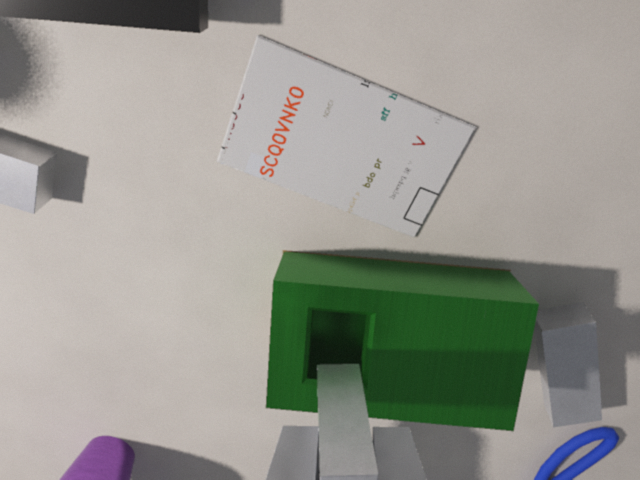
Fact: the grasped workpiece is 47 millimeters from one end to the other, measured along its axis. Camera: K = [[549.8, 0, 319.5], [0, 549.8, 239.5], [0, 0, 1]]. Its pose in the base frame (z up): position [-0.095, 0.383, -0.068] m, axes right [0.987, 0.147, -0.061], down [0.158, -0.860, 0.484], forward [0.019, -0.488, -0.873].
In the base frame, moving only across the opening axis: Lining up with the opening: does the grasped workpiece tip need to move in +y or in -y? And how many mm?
+y, 8 mm
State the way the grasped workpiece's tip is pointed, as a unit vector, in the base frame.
[-0.04, -0.24, -0.97]
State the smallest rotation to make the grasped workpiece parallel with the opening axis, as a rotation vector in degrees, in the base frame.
[0, -3, 1]
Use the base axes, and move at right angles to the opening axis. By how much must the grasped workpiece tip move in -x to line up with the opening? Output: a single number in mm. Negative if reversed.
2
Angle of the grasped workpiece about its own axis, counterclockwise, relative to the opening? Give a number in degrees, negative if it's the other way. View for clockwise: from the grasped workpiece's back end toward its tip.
5
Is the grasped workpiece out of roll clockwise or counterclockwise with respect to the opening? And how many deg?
Counterclockwise, 5 degrees
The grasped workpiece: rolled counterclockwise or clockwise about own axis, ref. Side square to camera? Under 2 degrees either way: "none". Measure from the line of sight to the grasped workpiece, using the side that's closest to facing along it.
Clockwise
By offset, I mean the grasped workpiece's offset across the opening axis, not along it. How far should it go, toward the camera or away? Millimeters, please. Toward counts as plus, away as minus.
+9 mm
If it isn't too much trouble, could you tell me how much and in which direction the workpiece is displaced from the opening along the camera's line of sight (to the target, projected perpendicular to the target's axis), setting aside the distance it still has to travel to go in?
9 mm away from the camera
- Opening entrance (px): (338, 349)
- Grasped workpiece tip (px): (338, 390)
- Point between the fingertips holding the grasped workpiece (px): (345, 447)
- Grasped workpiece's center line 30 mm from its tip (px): (344, 457)
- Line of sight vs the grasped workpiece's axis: 31 degrees
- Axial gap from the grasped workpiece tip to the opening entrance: 9 mm
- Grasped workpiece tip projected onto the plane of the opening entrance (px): (338, 375)
